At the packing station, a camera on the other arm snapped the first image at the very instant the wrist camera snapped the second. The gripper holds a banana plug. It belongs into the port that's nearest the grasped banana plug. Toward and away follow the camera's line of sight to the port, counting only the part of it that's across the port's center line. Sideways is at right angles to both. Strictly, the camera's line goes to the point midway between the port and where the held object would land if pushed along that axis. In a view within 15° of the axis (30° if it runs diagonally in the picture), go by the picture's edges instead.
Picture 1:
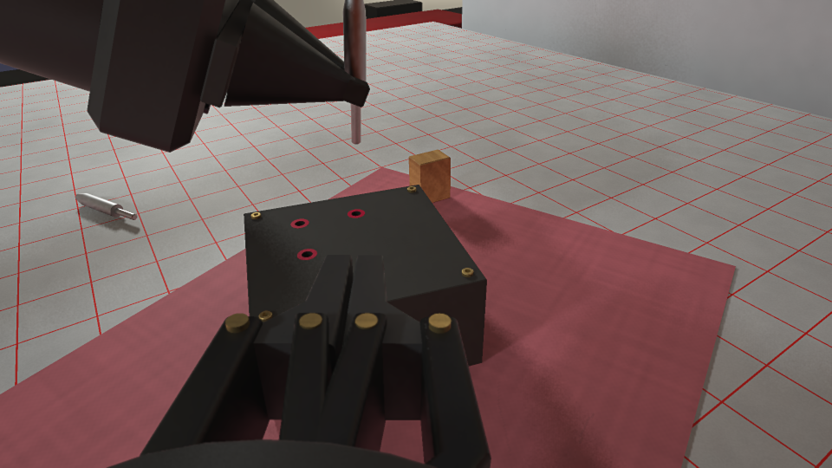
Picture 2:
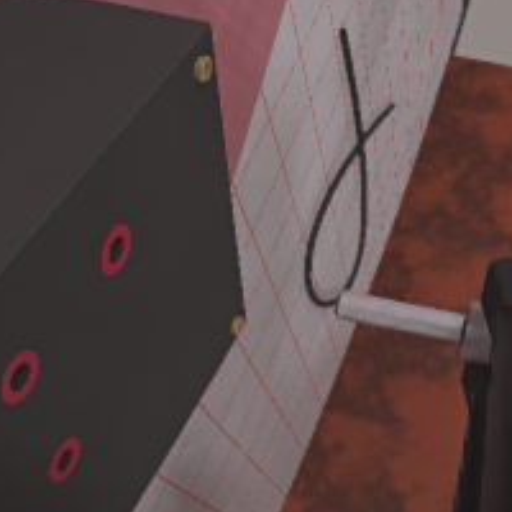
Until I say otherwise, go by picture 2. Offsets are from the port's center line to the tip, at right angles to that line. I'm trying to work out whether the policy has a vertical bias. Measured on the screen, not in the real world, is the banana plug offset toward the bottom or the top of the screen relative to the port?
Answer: Top

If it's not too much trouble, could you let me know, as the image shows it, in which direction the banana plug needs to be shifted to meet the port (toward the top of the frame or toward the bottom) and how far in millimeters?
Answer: Toward the bottom of the frame, 2.4 mm

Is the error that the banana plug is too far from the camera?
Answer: Yes

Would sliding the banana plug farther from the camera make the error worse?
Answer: Yes
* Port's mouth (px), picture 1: (356, 213)
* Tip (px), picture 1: (356, 143)
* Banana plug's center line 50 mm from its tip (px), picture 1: (354, 14)
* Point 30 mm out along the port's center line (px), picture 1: (349, 151)
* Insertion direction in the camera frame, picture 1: [0.03, 0.84, 0.54]
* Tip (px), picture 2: (337, 303)
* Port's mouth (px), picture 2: (116, 249)
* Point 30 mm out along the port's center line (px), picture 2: (304, 311)
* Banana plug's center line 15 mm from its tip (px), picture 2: (444, 326)
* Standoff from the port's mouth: 33.6 mm
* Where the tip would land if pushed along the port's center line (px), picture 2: (127, 236)
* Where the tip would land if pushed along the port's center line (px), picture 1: (362, 212)
